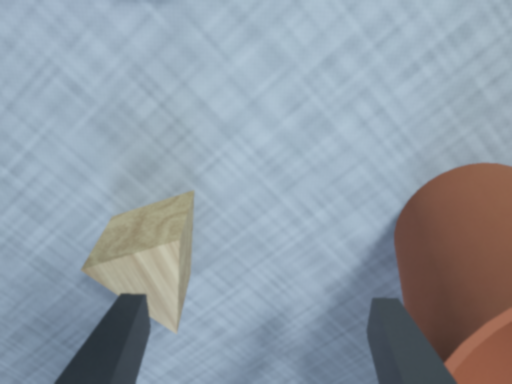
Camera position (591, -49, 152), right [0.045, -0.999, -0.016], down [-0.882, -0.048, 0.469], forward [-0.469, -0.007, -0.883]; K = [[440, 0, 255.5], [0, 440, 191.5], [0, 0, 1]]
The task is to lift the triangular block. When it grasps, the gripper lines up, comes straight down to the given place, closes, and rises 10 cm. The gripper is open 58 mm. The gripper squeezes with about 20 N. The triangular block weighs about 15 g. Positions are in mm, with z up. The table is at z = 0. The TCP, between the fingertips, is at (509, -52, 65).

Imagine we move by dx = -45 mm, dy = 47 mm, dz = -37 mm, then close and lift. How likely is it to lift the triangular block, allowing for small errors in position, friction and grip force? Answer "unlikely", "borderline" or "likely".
borderline

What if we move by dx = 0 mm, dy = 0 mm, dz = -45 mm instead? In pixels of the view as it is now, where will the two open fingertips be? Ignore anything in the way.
(177, 221) and (342, 223)

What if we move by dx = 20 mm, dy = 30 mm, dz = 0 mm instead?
(20, 240) and (260, 244)

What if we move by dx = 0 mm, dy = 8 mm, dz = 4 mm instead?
(114, 319) and (341, 324)

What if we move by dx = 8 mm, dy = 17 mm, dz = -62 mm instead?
(141, 177) and (294, 179)

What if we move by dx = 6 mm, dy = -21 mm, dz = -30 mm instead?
(234, 232) and (418, 235)
